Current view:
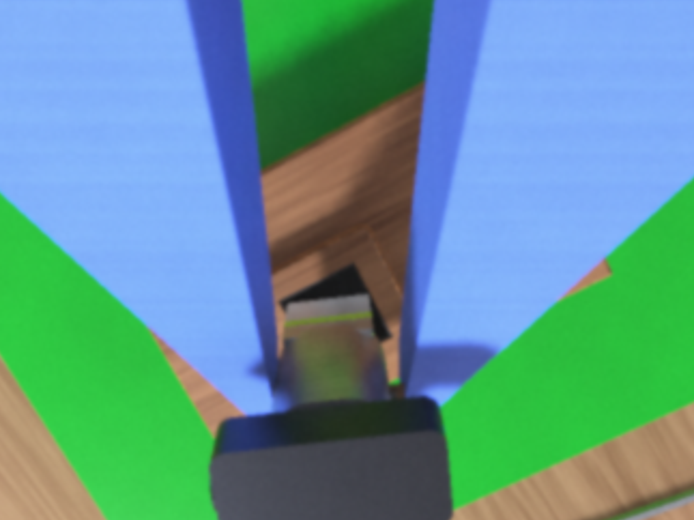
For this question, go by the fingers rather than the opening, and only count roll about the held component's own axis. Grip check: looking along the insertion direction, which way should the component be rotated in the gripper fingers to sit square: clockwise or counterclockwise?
Clockwise

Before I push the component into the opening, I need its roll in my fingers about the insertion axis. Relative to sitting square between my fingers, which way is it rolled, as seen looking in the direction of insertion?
Counterclockwise

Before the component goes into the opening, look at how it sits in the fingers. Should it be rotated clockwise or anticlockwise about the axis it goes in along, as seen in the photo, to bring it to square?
It should be rotated clockwise.

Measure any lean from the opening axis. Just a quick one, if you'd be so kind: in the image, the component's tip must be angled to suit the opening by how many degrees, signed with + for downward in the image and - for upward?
+3.2°

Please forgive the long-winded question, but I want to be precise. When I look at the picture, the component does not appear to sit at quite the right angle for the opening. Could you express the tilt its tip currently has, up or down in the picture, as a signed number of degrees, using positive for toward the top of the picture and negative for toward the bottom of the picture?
+3.2°

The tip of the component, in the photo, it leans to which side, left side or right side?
left

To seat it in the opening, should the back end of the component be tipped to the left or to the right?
left

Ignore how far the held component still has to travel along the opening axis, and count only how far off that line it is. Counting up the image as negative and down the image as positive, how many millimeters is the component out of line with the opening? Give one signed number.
+2 mm

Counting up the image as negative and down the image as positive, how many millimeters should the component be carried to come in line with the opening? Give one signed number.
-2 mm

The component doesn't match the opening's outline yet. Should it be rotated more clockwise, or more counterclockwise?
It should be rotated more counterclockwise.
